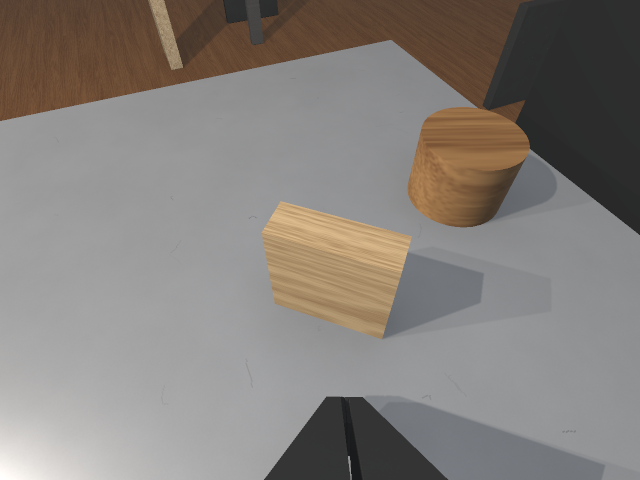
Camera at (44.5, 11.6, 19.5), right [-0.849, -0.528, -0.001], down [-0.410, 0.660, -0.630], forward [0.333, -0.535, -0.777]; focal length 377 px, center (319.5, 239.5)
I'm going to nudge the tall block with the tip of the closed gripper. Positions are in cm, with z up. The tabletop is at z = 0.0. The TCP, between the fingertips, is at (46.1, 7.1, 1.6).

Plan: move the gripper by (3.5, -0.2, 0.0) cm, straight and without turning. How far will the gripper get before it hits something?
All the way

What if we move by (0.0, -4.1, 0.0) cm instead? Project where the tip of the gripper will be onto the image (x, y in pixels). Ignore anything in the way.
(384, 337)
